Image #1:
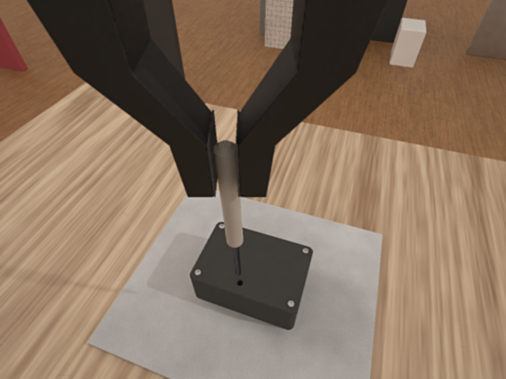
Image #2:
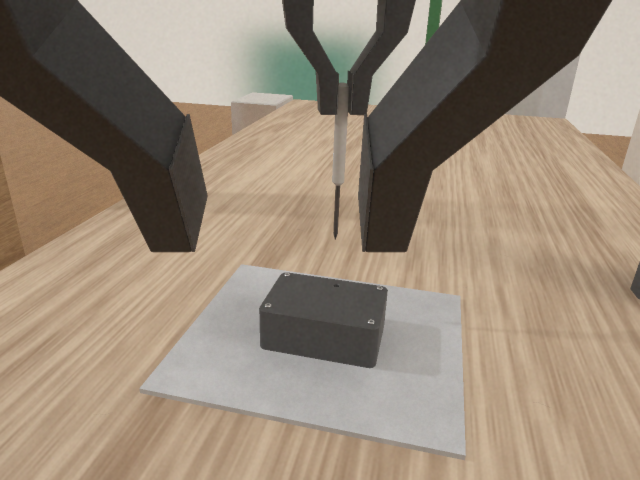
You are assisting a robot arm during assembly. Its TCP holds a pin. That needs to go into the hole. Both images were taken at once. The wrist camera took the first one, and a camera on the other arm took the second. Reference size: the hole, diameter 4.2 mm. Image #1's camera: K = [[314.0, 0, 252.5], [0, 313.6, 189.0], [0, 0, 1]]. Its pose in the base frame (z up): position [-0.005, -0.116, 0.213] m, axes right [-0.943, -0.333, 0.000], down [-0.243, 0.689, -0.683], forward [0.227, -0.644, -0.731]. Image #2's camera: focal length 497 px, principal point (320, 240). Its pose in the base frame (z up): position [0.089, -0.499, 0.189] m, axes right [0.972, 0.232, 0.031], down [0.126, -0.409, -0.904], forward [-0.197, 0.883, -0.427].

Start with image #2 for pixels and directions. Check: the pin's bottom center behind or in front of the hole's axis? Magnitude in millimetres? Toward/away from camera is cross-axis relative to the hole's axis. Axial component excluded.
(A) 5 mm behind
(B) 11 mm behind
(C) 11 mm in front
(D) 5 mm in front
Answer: B

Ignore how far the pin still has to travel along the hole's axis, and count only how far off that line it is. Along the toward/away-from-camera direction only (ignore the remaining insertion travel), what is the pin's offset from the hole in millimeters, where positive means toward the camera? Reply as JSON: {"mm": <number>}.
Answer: {"mm": -11}

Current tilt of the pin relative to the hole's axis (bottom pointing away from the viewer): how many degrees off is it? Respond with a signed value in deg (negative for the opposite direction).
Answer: -3

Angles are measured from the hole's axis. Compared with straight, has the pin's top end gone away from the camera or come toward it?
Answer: Away

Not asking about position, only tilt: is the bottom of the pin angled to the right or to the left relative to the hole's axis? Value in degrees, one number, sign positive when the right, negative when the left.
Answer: 0
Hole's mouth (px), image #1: (239, 282)
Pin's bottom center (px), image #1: (238, 276)
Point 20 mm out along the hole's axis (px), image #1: (238, 267)
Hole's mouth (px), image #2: (336, 285)
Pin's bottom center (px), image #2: (335, 239)
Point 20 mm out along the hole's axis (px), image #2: (337, 259)
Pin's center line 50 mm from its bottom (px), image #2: (338, 168)
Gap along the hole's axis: 30 mm
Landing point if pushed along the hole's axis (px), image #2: (333, 277)
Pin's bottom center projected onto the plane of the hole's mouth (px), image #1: (240, 298)
